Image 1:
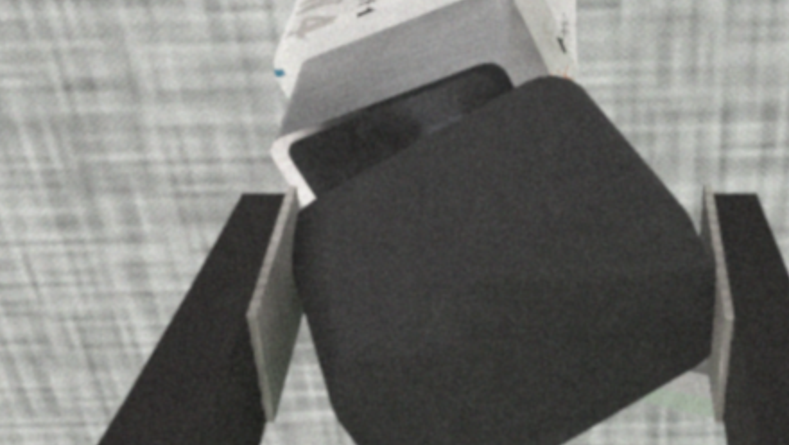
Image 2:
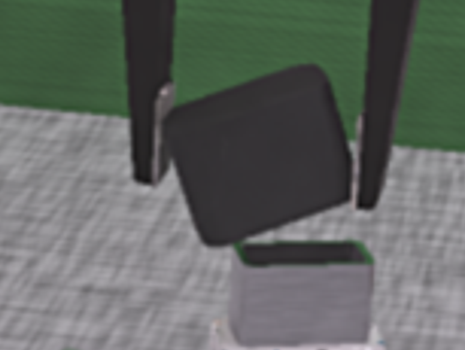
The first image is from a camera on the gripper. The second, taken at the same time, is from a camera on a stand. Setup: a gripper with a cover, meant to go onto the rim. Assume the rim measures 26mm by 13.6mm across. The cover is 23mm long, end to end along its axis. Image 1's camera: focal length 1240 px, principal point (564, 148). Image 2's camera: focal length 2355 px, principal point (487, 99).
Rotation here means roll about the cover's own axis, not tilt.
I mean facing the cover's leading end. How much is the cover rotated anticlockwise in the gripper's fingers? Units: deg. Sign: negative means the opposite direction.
-23

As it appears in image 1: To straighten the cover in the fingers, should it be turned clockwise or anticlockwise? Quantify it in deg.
Clockwise, 23 degrees
